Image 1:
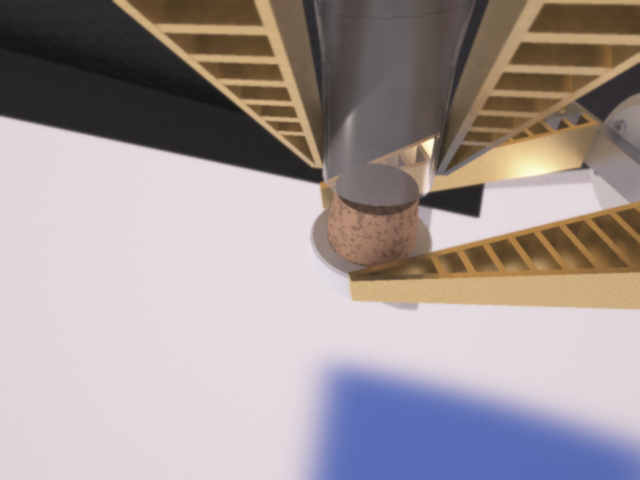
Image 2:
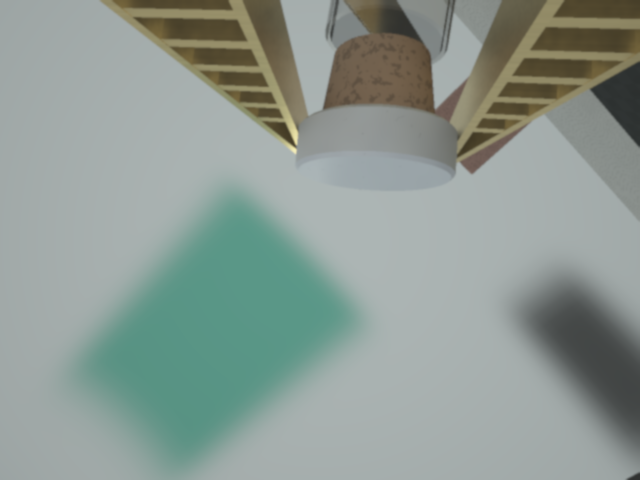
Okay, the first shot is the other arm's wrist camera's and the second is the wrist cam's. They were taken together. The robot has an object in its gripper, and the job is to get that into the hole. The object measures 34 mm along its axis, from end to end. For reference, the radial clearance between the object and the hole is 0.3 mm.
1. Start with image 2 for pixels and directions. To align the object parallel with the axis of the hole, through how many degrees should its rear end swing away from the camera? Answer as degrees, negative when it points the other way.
0
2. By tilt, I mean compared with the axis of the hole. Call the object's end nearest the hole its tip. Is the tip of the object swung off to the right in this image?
No.
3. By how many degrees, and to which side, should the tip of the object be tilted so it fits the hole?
5° to the right
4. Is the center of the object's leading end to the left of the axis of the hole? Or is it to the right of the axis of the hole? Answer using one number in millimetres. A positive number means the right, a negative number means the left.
-0.2
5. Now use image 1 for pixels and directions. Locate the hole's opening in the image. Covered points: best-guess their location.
[377, 174]
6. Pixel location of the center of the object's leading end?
[377, 187]
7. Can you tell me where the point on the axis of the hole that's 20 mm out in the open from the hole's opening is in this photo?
[373, 223]
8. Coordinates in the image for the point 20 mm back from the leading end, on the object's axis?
[371, 231]
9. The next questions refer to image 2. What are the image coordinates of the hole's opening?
[385, 43]
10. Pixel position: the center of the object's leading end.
[381, 59]
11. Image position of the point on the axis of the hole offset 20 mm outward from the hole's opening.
[373, 110]
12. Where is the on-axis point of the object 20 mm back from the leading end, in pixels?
[376, 127]
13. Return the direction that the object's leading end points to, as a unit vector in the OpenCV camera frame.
[0.08, -0.99, 0.06]
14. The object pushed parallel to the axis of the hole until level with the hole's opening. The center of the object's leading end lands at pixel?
[384, 42]
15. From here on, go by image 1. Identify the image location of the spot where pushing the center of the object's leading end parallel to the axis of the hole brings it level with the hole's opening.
[378, 174]
